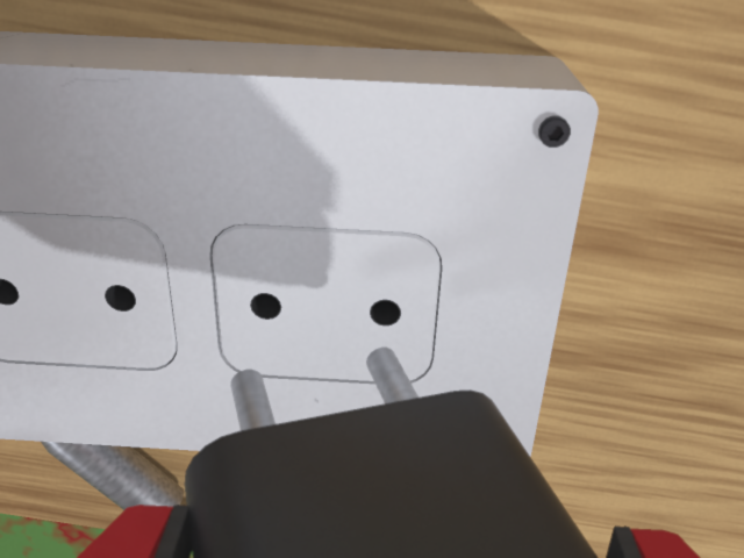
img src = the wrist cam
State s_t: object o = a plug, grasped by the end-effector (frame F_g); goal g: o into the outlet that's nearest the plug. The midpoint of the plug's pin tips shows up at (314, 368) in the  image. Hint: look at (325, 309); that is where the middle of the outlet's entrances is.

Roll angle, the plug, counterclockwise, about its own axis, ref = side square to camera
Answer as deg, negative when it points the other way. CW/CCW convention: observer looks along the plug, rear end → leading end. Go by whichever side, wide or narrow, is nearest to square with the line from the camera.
-16
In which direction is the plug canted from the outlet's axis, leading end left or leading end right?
Left
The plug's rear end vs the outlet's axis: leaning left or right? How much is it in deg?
Right, 21 degrees
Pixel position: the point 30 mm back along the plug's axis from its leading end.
(382, 544)
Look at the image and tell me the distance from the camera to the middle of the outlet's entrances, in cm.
11.2 cm
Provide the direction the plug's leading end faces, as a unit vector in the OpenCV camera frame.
[-0.30, -0.51, 0.80]
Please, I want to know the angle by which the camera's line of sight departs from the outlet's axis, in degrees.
33 degrees
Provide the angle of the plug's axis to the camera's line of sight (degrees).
41 degrees
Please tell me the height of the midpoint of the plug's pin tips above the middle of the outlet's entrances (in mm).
15.6 mm
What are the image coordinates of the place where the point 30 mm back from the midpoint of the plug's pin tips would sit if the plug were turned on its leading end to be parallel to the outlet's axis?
(279, 546)
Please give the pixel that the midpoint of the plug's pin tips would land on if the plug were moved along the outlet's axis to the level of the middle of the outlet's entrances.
(326, 308)
